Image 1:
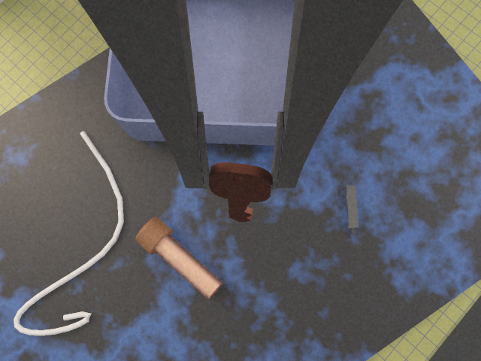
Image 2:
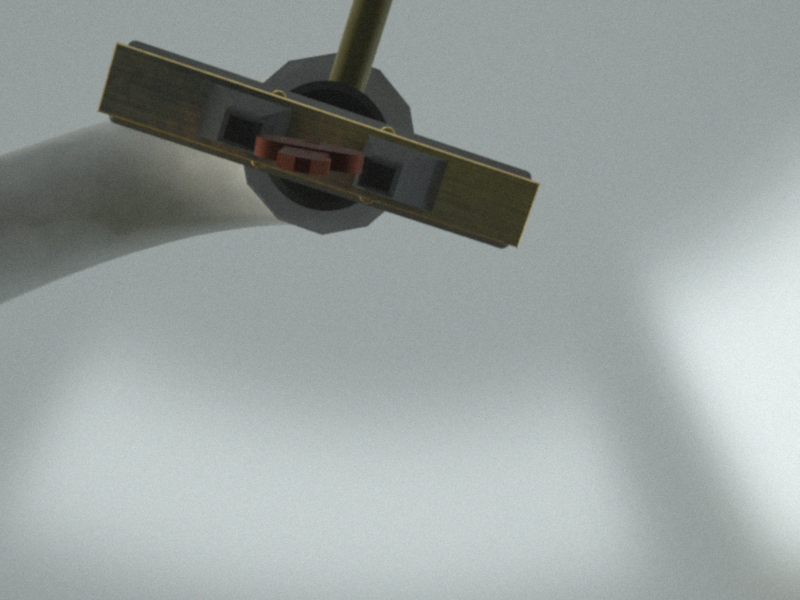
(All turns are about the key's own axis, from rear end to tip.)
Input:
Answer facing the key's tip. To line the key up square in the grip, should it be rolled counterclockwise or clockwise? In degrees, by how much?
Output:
clockwise, 8°
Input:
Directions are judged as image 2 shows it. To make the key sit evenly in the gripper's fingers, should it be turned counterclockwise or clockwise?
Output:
clockwise
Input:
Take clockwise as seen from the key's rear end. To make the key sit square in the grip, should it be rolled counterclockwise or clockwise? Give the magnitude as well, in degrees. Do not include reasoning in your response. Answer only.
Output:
counterclockwise, 8°
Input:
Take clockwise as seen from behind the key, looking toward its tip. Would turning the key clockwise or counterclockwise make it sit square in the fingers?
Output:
counterclockwise
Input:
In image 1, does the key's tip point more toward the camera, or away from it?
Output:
away
